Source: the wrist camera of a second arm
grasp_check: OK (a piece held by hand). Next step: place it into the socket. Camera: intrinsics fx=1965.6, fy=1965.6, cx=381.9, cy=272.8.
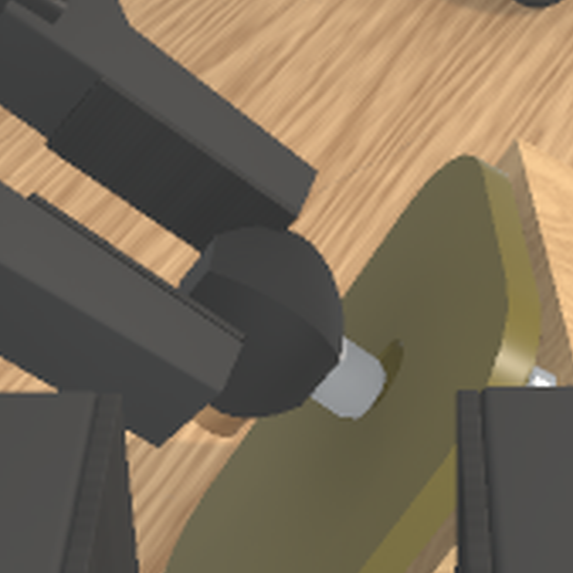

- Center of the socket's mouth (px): [382, 374]
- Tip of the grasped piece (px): [369, 395]
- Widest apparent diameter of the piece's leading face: 54 px
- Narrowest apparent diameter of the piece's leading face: 15 px
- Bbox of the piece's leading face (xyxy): [352, 372, 385, 418]
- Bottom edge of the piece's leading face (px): [354, 417]
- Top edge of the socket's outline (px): [398, 342]
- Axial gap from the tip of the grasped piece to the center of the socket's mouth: 0.6 mm
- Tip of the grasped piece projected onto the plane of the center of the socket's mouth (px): [373, 397]
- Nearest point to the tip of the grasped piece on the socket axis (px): [378, 372]
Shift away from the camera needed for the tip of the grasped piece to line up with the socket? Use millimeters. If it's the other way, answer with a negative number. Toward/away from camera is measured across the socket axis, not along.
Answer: 0.8
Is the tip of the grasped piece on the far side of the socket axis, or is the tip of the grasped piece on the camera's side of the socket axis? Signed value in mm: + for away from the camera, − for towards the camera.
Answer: -0.8
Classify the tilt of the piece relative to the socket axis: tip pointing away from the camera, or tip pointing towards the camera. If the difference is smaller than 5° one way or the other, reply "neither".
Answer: neither
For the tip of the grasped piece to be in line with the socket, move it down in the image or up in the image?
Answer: Up
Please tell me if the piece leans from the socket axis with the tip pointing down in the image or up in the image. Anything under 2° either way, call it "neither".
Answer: Down
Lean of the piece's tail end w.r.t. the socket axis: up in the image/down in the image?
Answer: Up
